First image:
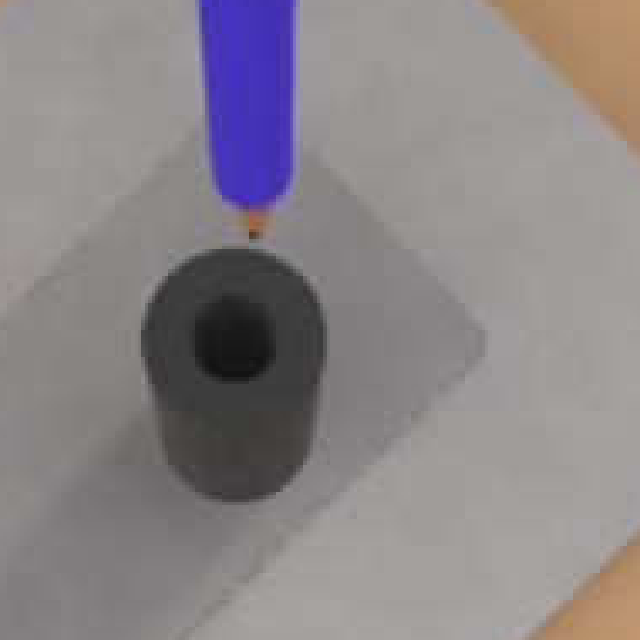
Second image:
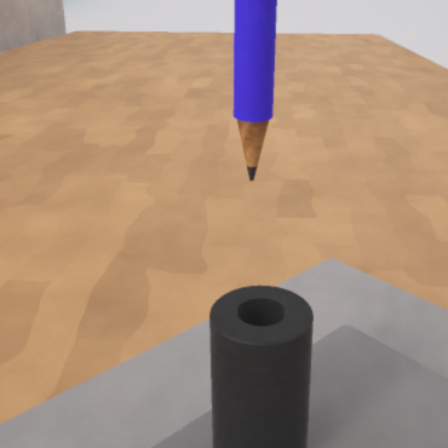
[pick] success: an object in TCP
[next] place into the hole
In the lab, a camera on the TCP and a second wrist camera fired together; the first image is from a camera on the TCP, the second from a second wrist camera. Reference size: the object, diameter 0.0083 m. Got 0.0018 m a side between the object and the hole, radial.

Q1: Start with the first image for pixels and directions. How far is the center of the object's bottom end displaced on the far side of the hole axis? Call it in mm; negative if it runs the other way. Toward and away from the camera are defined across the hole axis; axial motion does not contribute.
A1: 0
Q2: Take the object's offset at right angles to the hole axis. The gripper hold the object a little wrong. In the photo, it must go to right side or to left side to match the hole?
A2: Left side
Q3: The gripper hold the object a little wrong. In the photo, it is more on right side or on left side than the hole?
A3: Right side
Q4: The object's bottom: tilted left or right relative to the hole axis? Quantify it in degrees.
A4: Right, 1°
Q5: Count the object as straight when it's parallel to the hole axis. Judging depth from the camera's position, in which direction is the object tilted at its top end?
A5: Away from the camera's position
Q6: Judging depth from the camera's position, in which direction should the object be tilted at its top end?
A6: Toward the camera's position
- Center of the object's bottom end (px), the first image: (254, 237)
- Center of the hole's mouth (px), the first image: (234, 338)
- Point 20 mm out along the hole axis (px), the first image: (232, 282)
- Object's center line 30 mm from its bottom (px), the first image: (249, 86)
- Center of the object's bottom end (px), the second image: (251, 180)
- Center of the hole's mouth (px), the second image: (261, 311)
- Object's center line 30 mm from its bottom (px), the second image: (254, 43)
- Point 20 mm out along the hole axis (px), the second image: (262, 236)
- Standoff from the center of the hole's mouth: 34 mm
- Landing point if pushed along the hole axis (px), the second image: (251, 311)
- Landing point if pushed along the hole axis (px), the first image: (253, 339)
